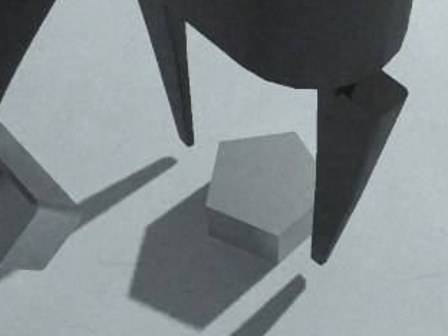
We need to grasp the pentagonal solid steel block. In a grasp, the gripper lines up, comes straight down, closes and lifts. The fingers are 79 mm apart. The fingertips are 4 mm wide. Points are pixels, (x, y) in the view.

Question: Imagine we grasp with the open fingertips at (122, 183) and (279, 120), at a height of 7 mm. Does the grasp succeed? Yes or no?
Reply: No
